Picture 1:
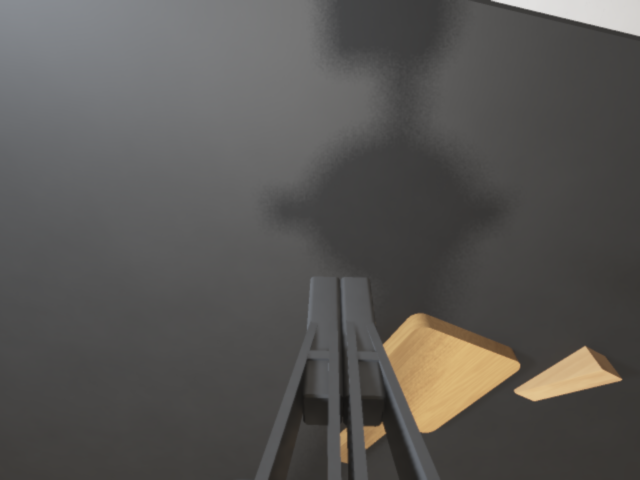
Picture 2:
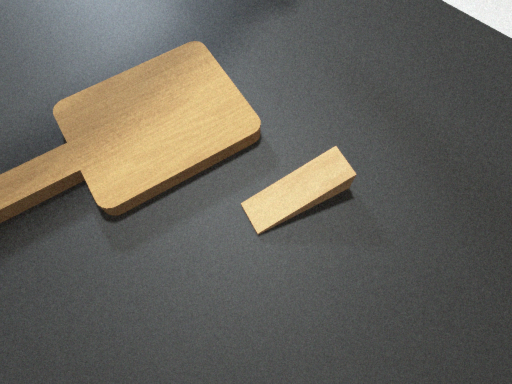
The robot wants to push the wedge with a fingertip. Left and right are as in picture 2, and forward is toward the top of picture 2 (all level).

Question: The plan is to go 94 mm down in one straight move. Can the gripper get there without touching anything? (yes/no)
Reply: yes
